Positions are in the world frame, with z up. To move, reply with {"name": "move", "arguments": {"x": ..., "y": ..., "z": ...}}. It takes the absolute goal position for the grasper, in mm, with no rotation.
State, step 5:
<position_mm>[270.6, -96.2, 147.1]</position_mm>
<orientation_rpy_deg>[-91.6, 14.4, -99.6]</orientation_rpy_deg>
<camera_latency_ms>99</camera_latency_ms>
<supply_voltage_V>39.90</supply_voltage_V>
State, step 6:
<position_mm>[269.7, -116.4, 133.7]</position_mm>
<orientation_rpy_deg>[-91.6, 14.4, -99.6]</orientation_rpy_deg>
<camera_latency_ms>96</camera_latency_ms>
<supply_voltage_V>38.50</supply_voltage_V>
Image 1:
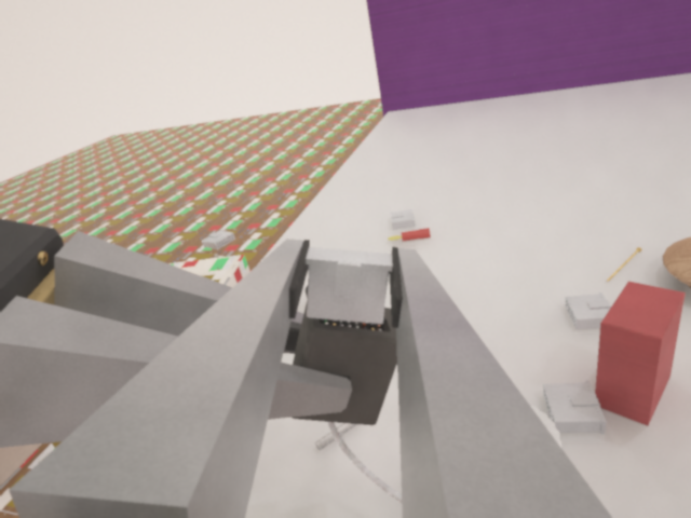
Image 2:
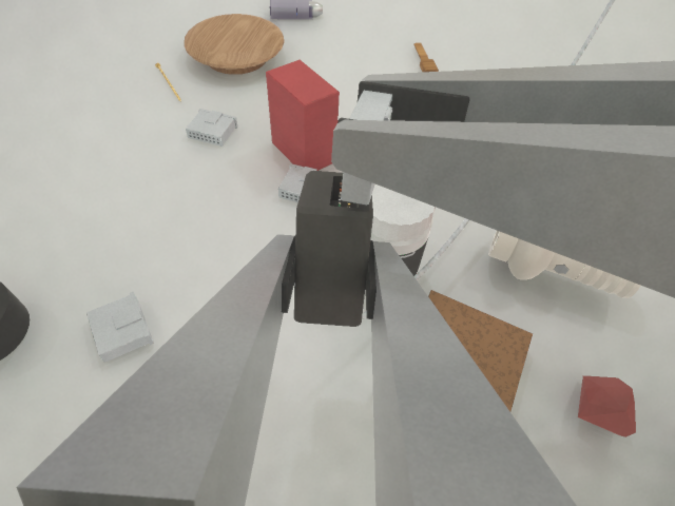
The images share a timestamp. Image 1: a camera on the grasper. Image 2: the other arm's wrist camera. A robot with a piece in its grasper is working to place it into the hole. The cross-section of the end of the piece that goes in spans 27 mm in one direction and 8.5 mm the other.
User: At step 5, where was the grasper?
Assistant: [270.6, -96.2, 147.1]
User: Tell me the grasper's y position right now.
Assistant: -116.4 mm
